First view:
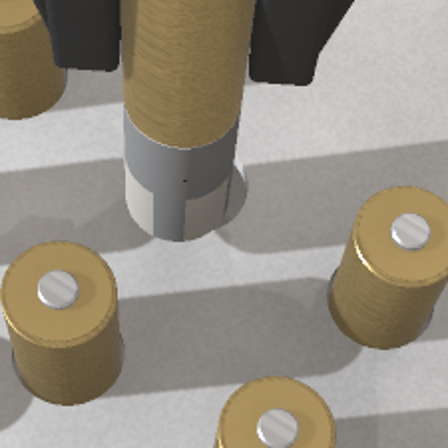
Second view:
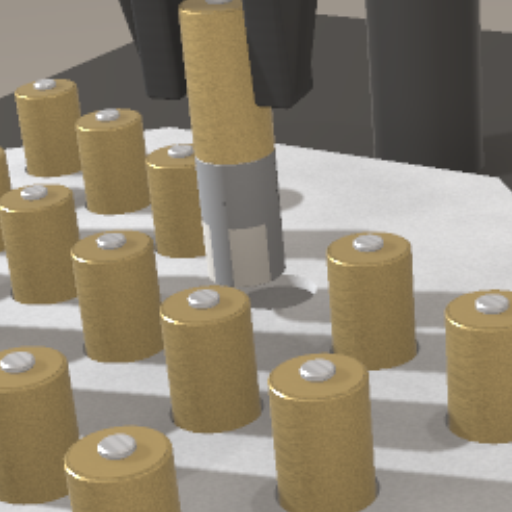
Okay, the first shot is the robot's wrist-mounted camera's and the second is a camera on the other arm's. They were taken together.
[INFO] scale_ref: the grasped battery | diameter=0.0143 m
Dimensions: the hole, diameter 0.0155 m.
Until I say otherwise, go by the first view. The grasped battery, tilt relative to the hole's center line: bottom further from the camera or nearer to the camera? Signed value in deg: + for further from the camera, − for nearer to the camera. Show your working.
Bottom at [177, 196]
30 mm back along its center line: [184, 61]
If it were straight, that would be at [184, 61]
The difference has a component of 0.0 px further from the camera
At about 7.54 px/mm, that's 0.0 / 7.54 = 0.0 mm
Its back end leans asin(0.0 / 30) = 0° that way
Answer: 0
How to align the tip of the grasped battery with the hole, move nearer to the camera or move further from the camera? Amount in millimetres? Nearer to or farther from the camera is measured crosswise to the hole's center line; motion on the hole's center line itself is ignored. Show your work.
The first view: bottom at [177, 196], hole at [194, 184]
The second view: bottom at [247, 272], hole at [275, 291]
Let g be the gap along the axis, d the offset away from the first view's camera, and s the offset to the right in the first view
s ≈ -2.3 mm
In the first view it looks -1.8 mm out along the axis: 0.51 g + 0.86 d + 0.01 s = -1.8
In the second view it looks 4.0 mm out along the axis: 0.91 g + 0.36 d - 0.2 s = 4.0
Solving: g = 6.2 mm, d = -5.7 mm
Answer: further, 5.7 mm
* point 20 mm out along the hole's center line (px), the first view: [201, 103]
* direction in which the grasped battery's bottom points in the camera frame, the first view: [-0.07, 0.28, 0.96]
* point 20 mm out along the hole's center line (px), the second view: [266, 191]
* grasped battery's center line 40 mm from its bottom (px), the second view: [225, 59]
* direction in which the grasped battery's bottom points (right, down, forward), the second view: [0.07, 0.89, 0.45]
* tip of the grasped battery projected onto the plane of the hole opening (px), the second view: [250, 302]
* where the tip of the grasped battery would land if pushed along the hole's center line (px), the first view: [176, 218]
